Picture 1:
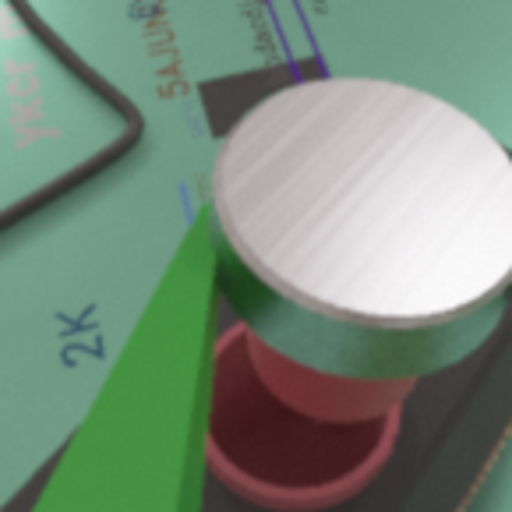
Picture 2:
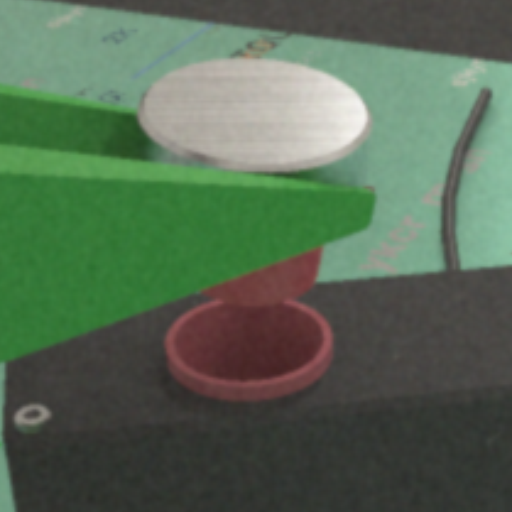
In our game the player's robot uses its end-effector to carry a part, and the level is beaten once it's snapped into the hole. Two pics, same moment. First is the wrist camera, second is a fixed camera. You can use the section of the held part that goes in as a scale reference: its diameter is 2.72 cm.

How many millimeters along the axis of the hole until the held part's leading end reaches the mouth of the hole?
18.8 mm
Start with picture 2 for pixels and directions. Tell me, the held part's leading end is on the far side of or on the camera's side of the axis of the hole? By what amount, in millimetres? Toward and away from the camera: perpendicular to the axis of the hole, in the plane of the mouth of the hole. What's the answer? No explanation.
camera's side, 5.3 mm
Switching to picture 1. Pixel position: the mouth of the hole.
(296, 396)
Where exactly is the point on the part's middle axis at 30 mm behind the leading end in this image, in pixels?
(372, 192)
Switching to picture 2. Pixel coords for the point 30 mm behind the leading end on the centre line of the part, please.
(256, 115)
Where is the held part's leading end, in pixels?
(251, 266)
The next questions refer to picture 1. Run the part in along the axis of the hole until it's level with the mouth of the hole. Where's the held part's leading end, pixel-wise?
(328, 414)
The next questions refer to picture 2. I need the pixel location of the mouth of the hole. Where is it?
(249, 338)
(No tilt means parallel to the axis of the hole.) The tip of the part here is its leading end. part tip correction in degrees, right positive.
4
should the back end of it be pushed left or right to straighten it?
left
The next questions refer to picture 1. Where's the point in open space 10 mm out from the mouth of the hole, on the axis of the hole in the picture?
(299, 358)
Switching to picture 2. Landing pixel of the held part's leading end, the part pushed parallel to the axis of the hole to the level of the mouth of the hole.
(255, 354)
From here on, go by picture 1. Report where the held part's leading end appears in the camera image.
(335, 339)
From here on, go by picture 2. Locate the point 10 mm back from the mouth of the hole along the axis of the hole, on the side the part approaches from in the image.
(247, 293)
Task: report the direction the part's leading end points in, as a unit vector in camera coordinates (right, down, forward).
[-0.12, 0.81, 0.58]
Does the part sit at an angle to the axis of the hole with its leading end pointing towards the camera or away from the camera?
away
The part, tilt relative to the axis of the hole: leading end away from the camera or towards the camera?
away
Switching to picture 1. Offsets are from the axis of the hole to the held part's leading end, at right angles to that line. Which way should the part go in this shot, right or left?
It should go left.
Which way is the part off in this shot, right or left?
It's off to the right.
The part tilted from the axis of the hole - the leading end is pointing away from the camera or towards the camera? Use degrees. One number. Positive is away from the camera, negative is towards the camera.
-1
